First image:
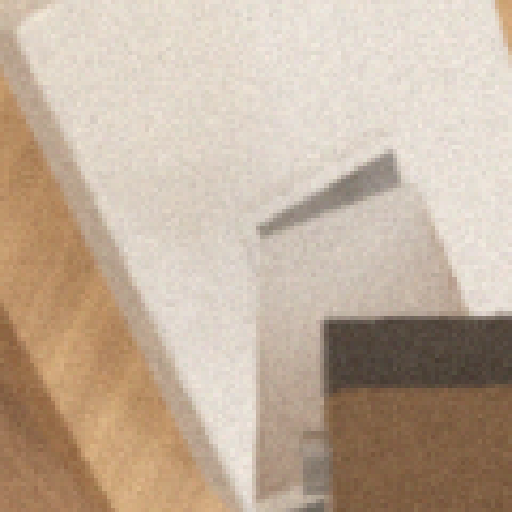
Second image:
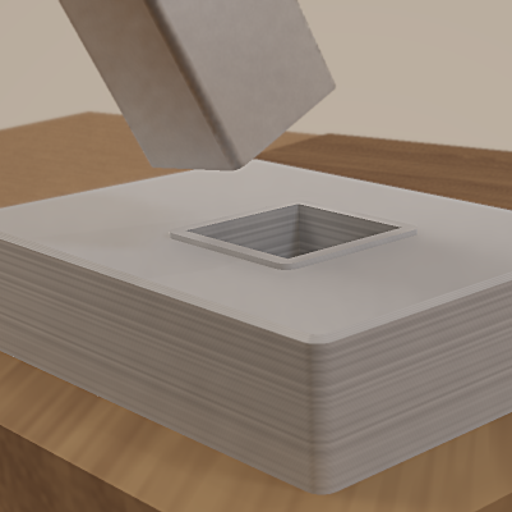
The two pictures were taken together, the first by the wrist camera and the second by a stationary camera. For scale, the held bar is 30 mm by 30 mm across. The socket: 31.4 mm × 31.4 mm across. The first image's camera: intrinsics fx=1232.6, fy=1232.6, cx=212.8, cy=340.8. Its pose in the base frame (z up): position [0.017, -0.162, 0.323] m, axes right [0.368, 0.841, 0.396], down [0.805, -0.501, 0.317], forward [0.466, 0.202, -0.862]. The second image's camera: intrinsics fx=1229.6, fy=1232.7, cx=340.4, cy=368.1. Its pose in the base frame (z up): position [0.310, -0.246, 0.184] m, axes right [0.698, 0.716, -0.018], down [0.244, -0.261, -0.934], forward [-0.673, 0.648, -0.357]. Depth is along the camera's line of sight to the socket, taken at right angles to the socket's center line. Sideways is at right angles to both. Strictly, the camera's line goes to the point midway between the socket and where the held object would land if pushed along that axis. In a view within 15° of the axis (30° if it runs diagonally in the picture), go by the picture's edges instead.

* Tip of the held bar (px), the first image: [364, 285]
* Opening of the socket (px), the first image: [350, 256]
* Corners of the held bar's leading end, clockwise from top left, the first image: [254, 241], [417, 179], [471, 329], [315, 384]
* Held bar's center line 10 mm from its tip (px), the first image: [368, 307]
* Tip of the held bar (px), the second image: [242, 126]
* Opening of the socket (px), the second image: [293, 229]
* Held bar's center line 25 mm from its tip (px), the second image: [183, 11]
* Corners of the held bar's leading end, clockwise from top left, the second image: [147, 167], [246, 87], [340, 84], [238, 171]
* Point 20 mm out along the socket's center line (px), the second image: [290, 131]
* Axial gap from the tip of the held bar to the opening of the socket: 21.4 mm
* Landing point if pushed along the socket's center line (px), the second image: [247, 232]
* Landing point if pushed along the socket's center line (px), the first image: [308, 254]
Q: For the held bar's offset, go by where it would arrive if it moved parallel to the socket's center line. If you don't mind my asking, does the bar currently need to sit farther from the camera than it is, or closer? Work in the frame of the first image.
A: farther
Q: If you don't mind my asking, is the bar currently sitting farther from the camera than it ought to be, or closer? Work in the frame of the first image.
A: closer
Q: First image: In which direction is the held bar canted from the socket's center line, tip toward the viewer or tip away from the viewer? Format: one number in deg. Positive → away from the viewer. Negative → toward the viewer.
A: 20.6
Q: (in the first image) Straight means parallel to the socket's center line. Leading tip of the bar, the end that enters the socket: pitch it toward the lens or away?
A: Toward the lens
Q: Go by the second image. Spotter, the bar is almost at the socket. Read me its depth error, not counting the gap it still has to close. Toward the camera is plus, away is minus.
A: +1.4 mm
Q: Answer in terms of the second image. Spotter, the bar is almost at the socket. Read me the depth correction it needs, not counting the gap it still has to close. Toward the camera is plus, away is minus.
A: -1.4 mm
